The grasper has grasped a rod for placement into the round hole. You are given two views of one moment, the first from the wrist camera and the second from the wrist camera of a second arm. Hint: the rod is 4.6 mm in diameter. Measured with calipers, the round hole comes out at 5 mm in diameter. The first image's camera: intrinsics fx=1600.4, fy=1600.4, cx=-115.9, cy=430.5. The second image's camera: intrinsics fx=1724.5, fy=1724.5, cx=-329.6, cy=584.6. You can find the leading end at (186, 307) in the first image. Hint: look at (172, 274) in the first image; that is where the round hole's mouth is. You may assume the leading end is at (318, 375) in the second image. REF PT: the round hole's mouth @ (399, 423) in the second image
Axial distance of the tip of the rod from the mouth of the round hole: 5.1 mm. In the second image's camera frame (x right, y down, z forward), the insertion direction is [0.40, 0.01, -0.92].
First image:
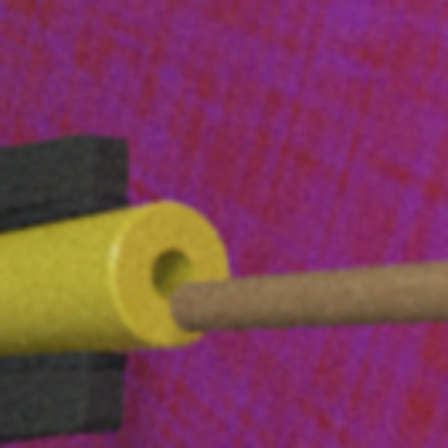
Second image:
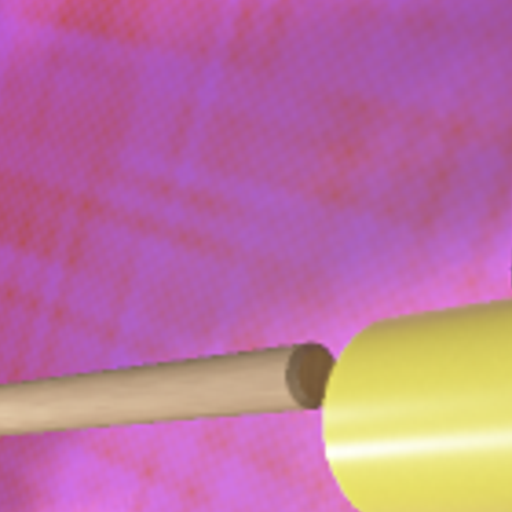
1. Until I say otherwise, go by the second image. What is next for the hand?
Shift the rod 3.8 mm toward the bottom of the picture and 1.6 mm away from the viewer. Then push it straight in.
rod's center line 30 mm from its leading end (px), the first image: (434, 292)
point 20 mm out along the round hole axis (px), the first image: (313, 256)
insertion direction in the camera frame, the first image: [-0.43, -0.01, 0.90]
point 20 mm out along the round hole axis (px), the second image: (192, 442)
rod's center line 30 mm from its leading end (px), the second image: (60, 403)
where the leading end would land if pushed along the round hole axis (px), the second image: (376, 367)
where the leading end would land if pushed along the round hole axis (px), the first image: (154, 310)
